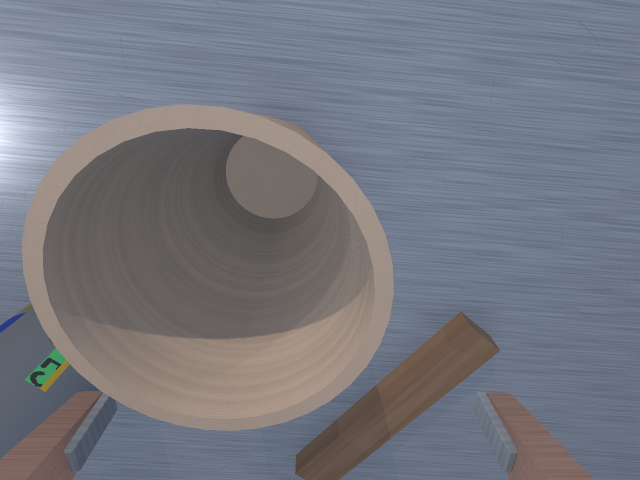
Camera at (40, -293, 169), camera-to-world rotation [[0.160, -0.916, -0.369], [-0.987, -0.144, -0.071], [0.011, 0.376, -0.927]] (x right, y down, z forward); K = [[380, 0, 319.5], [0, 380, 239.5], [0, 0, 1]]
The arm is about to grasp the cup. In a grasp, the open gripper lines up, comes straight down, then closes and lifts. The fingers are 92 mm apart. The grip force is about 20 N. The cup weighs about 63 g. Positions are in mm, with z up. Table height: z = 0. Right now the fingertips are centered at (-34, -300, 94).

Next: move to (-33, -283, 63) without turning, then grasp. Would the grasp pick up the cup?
No

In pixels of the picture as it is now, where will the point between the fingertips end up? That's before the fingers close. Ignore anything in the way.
(250, 319)

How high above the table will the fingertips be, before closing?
63 mm

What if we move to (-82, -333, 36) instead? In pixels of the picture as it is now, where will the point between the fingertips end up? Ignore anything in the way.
(360, 391)

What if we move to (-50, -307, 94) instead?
(315, 446)

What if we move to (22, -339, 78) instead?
(488, 195)

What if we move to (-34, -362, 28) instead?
(447, 299)

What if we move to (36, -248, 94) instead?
(64, 68)

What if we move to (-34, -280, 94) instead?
(218, 390)
